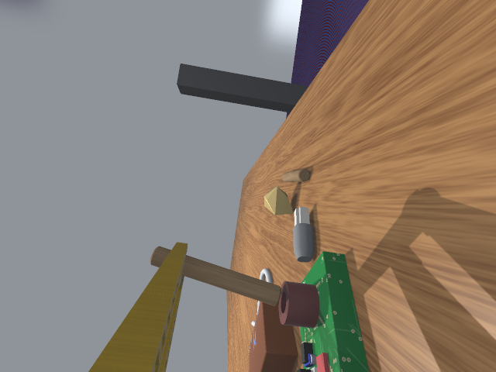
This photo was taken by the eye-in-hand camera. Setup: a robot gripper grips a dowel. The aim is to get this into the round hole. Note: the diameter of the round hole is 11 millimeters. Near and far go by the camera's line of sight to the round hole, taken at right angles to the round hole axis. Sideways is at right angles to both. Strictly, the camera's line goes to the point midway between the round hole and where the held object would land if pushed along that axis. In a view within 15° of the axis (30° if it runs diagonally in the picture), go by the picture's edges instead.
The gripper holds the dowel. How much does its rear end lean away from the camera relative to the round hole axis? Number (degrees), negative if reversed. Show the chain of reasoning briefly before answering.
If it were straight, the dowel would be seen about 77° from end-on
It's seen about 79° from end-on
Its rear end leans 79 - 77 = 2° away from the camera, so its leading end points toward the camera
Answer: 2
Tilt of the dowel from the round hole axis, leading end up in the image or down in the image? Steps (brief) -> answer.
Leading end at (278,296)
50 mm back along its center line: (191,267)
If it were straight, that would be at (185,285)
The difference has a component of 18.4 px up in the image
At about 1.99 px/mm, that's 18.4 / 1.99 = 9.2 mm
Its rear end leans asin(9.2 / 50) = 11° that way, so its leading end points down in the image
Answer: Down
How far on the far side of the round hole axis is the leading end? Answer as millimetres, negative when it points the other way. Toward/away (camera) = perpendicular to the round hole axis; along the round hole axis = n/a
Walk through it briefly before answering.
Leading end at (278,296), round hole at (283,302)
Gap along the axis ≈ 2.2 mm
Pushed straight in, it lands at (282,297)
Its miss has a component of 0.9 px away from the camera
Scale that way ≈ 0.45 px/mm
Offset = 0.9 / 0.45 = 2.0 mm
Answer: 2.0
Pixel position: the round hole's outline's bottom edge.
(282,313)
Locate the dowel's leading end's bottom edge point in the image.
(276,305)
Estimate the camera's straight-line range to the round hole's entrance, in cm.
15.8 cm
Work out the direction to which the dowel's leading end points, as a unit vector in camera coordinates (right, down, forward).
[0.95, 0.31, -0.03]
